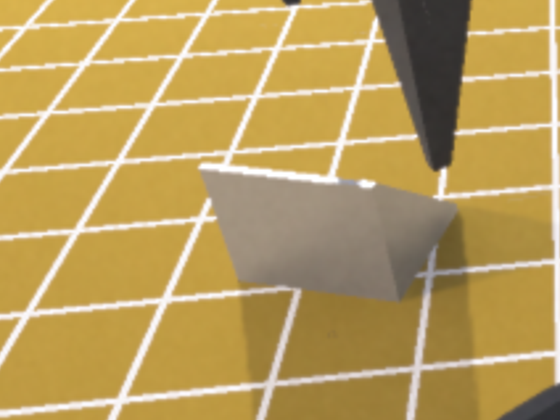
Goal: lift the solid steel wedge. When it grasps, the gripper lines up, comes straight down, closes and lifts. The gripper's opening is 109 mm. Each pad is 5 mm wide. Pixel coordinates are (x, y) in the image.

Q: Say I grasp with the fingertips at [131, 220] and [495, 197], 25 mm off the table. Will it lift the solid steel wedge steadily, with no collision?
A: Yes
